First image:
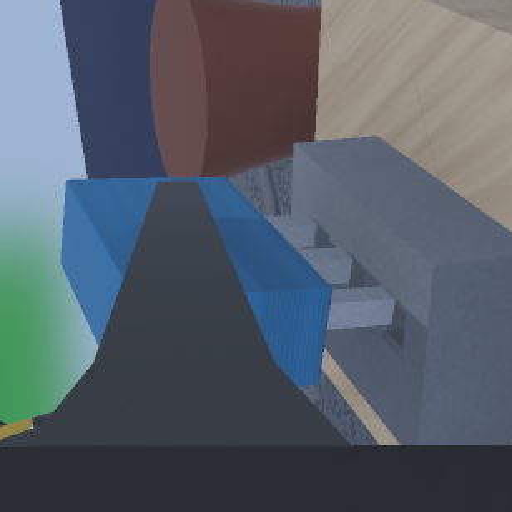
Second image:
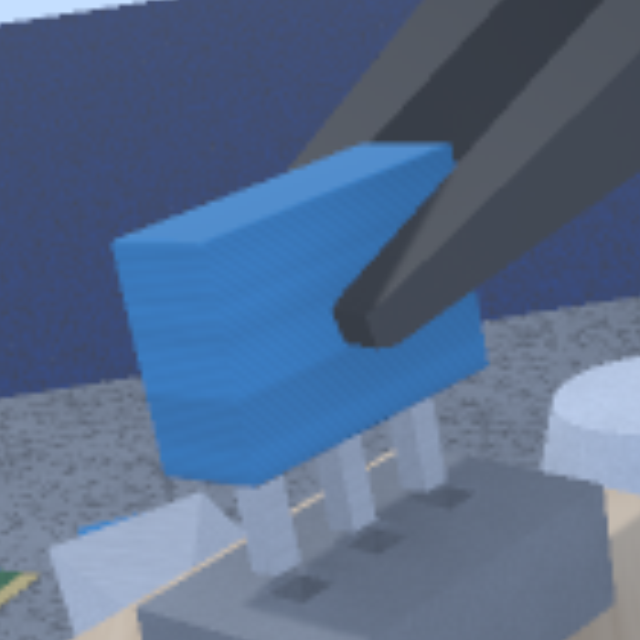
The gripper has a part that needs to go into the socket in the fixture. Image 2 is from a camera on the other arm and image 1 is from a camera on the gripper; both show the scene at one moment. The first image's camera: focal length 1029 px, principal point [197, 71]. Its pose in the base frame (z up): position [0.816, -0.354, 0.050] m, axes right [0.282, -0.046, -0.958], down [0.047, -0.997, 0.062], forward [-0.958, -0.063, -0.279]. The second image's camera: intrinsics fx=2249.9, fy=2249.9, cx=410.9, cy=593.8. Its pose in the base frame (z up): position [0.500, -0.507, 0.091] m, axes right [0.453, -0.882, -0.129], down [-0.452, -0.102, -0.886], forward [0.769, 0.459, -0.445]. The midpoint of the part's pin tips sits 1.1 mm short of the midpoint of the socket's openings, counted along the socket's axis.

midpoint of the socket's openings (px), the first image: [352, 282]
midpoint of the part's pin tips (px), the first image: [344, 265]
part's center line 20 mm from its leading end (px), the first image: [211, 272]
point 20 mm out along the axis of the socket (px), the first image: [217, 300]
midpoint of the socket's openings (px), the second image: [375, 536]
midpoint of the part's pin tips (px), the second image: [353, 524]
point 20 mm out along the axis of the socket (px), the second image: [349, 361]
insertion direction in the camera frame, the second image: [0.13, 0.89, 0.45]
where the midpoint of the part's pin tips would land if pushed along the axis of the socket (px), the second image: [354, 534]
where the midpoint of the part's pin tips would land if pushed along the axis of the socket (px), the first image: [352, 264]
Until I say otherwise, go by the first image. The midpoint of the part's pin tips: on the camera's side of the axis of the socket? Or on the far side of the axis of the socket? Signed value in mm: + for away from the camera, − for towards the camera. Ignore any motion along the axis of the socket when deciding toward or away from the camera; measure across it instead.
-0.8
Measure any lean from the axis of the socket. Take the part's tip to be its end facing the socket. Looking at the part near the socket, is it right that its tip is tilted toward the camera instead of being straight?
No
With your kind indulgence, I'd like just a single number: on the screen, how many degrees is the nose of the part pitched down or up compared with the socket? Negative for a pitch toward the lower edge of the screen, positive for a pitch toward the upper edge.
-3°
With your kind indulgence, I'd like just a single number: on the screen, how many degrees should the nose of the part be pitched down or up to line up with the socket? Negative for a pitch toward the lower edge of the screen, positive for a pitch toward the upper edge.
+3°
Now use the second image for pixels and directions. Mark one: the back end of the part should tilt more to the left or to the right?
right
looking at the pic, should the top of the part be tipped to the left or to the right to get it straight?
right
